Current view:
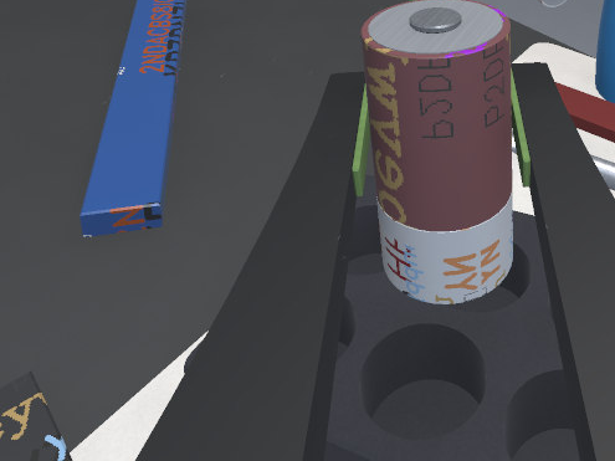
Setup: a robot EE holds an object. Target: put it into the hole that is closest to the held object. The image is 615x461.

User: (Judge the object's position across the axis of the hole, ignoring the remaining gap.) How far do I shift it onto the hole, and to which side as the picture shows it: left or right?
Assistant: 7 mm to the left
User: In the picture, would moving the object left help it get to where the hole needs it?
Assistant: Yes
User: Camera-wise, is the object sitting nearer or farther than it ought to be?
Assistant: farther
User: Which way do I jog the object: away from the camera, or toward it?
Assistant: toward
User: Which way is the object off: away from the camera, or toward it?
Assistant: away
